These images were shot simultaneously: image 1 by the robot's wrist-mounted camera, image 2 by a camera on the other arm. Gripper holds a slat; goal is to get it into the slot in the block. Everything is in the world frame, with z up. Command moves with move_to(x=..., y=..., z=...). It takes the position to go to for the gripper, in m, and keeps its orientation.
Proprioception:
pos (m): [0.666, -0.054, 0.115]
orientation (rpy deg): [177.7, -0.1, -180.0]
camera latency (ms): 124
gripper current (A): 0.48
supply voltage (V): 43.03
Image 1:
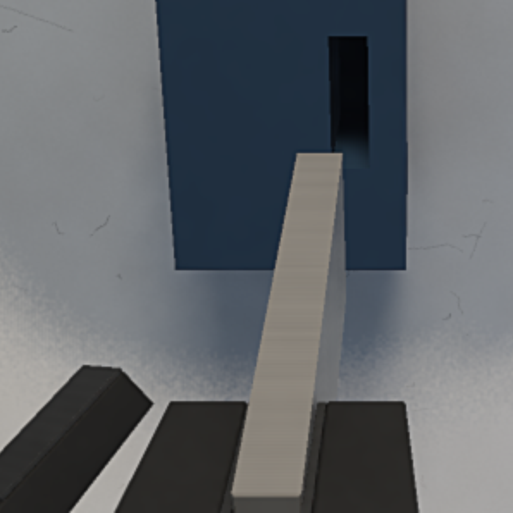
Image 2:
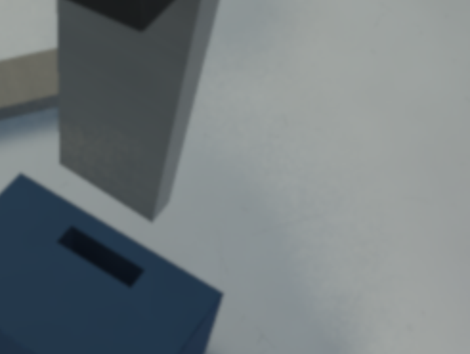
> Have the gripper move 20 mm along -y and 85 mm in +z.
move_to(x=0.666, y=-0.074, z=0.200)
